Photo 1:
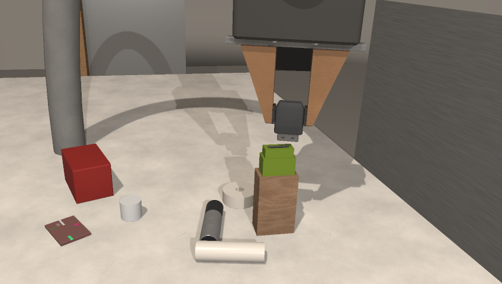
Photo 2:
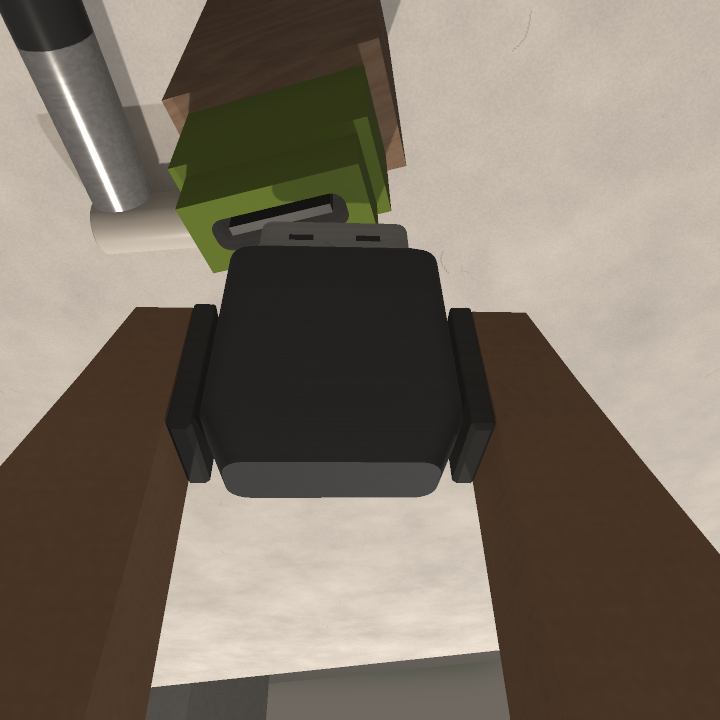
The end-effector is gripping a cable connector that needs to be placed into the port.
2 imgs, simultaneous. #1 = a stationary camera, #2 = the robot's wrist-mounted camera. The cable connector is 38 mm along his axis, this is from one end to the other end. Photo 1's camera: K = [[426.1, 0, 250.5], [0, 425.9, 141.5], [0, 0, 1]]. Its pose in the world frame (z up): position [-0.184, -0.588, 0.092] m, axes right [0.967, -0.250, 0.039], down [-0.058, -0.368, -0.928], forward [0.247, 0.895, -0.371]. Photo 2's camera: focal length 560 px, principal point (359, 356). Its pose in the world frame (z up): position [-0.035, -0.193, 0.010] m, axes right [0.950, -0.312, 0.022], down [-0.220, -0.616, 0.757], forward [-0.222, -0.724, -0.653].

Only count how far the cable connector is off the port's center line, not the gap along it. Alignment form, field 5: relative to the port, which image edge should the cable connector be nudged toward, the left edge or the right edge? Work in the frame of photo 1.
Left edge
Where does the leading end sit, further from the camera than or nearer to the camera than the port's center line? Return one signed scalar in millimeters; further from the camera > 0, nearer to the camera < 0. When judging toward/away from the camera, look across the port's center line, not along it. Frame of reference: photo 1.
2.3
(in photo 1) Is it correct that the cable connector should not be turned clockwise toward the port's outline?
Yes
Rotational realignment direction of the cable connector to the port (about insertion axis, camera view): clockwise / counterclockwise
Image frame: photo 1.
counterclockwise
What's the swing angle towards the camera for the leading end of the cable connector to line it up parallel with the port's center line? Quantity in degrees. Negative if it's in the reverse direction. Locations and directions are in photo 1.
0
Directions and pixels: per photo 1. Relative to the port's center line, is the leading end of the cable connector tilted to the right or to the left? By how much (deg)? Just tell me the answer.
0°
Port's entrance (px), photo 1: (278, 146)
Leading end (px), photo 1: (287, 140)
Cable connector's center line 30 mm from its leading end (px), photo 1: (289, 109)
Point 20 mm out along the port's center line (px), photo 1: (279, 126)
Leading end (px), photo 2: (334, 236)
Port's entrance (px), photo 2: (279, 223)
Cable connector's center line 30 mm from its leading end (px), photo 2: (332, 413)
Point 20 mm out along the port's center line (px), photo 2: (268, 318)
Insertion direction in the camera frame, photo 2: [-0.02, -0.76, 0.65]
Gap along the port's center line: 6.1 mm
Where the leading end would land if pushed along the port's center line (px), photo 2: (335, 210)
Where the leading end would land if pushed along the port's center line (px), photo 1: (287, 146)
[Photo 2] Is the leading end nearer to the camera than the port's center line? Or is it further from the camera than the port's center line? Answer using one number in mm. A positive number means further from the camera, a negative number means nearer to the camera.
-3.0
